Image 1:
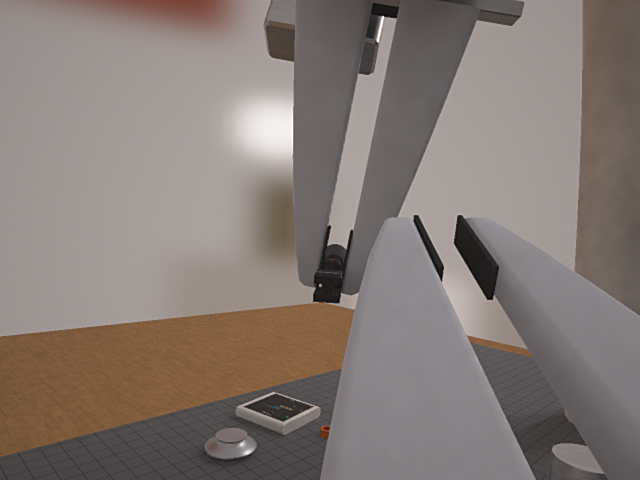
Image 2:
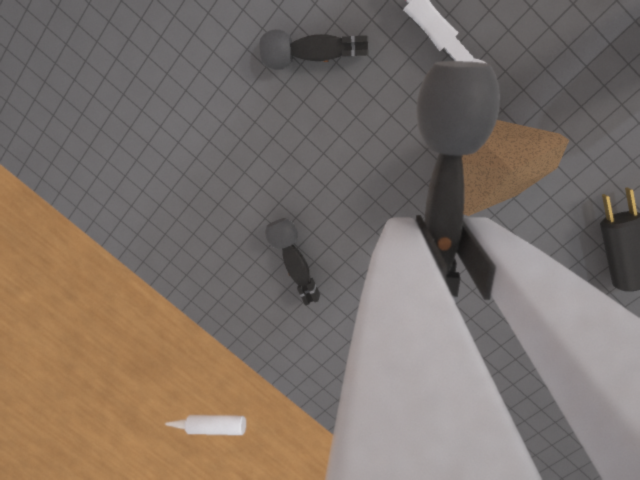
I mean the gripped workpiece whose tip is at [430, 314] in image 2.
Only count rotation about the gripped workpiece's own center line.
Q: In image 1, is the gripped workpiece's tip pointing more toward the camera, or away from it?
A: Toward

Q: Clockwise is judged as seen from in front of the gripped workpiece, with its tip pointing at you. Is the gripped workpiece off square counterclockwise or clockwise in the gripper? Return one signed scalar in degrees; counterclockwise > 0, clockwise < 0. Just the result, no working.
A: 8

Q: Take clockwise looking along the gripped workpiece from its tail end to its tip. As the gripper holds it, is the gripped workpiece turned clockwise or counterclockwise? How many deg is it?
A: Clockwise, 8°
